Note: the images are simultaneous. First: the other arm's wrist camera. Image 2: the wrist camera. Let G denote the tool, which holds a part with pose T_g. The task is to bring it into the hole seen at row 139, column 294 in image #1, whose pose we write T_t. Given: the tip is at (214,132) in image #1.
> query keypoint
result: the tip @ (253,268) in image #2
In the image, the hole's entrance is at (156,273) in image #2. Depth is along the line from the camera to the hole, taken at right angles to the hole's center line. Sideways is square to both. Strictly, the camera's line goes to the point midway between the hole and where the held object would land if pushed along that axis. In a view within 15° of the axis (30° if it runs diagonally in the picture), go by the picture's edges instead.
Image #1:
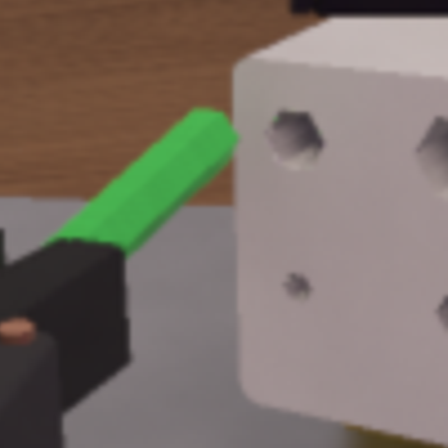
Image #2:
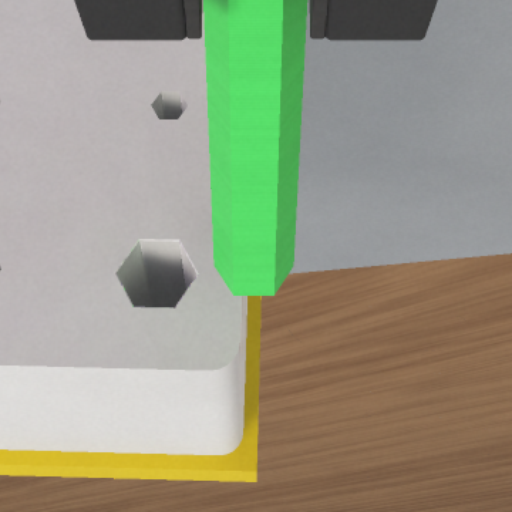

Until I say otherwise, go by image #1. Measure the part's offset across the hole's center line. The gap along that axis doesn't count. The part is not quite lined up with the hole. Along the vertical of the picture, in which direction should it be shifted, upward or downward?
Downward
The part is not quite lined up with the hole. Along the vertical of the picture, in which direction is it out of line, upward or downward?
Upward
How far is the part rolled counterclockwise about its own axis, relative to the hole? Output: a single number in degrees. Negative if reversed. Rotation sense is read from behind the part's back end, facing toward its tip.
1
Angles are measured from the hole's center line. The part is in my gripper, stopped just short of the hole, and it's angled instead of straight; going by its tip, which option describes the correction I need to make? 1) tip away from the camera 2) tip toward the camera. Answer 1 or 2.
1
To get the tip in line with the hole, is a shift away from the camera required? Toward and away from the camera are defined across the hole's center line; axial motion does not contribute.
No
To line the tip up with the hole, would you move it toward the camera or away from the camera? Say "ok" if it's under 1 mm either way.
Toward
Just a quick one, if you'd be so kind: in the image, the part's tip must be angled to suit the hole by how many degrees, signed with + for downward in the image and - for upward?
+10°
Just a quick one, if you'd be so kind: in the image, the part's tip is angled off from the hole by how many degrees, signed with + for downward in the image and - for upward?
-10°
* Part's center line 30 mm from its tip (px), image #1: (127,213)
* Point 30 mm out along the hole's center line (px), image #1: (209,186)
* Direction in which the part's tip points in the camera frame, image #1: [0.53, -0.42, 0.74]
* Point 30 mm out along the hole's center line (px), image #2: (137,178)
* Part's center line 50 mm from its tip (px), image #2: (255,3)
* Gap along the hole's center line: 3.9 mm
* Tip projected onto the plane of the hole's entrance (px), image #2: (253,279)
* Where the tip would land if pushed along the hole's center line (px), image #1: (225,127)
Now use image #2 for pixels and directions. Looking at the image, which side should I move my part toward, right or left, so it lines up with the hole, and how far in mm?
Left, 13.6 mm
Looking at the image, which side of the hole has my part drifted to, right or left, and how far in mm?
Right, 13.6 mm
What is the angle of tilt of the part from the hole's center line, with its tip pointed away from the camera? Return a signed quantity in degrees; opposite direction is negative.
-12
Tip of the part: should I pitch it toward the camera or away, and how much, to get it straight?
Away, 12°
